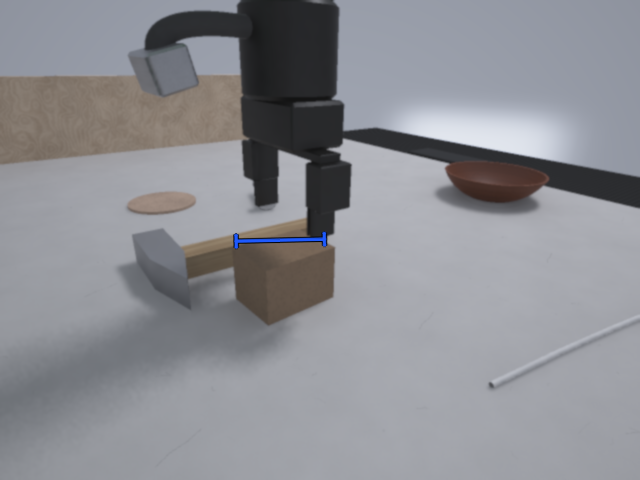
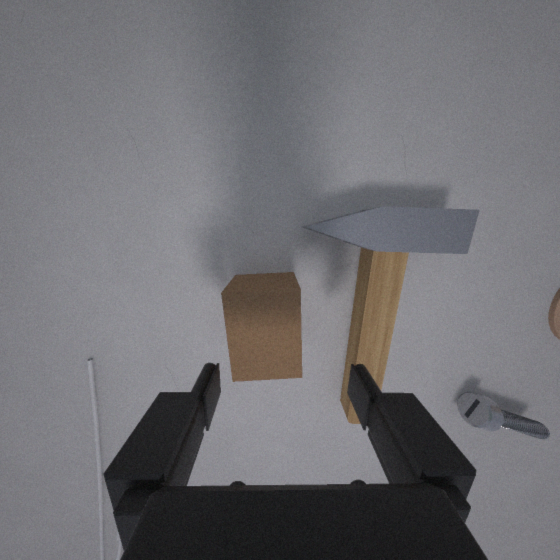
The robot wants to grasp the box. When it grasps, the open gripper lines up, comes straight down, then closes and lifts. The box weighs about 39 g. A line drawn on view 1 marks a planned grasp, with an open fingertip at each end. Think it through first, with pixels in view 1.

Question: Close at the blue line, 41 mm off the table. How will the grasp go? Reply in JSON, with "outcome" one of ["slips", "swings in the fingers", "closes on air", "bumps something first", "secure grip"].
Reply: Open fingertips: (236, 241) and (324, 239)
Way in: clear.
The fingers overlap it by 6 mm from their tips.
They meet a corner or a slope.
That's too steep for friction to hold.
Answer: {"outcome": "slips"}
